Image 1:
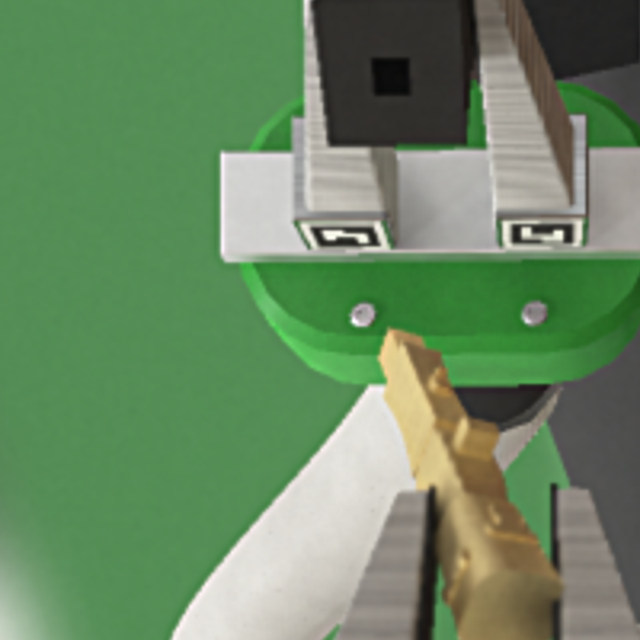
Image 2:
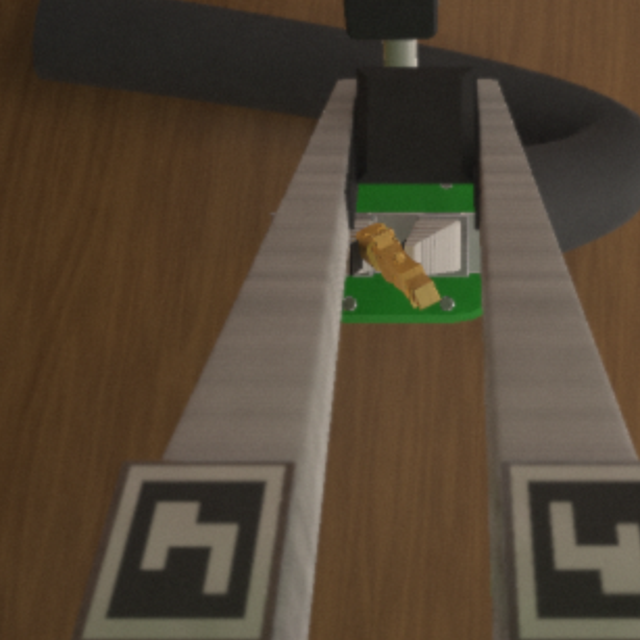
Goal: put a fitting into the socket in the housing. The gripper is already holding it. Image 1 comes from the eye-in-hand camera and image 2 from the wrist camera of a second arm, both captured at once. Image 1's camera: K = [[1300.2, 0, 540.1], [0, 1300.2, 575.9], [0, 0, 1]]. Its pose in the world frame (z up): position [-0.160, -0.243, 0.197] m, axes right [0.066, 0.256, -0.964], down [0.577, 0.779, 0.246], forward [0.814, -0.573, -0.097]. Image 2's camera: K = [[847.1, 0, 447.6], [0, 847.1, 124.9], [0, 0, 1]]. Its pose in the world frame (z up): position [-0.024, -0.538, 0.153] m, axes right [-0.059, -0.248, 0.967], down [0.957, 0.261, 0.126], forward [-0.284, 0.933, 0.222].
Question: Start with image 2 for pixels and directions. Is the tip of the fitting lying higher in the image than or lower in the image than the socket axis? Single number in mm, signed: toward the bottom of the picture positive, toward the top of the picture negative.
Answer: 31.2

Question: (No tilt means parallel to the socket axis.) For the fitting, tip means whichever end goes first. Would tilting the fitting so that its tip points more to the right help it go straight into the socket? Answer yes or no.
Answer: no

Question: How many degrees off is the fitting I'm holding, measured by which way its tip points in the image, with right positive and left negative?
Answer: 15°

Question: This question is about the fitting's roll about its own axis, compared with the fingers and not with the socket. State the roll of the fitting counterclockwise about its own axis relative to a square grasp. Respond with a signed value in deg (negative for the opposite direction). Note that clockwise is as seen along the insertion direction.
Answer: -23

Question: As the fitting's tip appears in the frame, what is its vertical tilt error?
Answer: Tip tilted down

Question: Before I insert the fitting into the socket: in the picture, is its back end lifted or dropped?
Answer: Lifted

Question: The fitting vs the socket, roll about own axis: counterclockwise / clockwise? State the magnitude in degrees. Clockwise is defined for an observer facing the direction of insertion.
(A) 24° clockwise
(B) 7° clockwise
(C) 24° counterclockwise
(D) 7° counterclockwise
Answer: A

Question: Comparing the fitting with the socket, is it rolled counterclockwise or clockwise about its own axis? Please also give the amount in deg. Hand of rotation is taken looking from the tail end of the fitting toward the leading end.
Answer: 24° clockwise

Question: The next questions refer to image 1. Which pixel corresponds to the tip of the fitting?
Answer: (399, 346)

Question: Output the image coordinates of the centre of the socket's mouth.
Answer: (391, 77)

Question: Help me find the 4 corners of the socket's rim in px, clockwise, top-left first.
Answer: (370, 57), (408, 57), (411, 95), (373, 96)

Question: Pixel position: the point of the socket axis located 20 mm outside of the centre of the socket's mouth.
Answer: (376, 146)

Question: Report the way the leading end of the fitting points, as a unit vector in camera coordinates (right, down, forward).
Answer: [-0.26, -0.56, 0.79]

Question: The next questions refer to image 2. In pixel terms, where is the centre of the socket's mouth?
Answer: (422, 137)

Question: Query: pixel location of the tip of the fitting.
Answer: (426, 295)

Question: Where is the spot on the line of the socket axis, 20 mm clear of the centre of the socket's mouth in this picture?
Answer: (425, 142)

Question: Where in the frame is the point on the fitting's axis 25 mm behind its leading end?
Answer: (401, 269)

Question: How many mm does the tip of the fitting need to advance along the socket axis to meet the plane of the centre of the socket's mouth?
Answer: 11.0 mm

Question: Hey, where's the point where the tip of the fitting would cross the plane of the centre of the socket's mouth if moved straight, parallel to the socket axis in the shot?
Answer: (425, 303)

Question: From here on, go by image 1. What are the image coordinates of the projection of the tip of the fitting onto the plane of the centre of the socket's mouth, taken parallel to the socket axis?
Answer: (405, 303)

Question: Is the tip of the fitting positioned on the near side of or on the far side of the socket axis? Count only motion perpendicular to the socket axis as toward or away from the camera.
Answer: Far side

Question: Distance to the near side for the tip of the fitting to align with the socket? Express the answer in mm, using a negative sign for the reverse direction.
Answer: 30.5
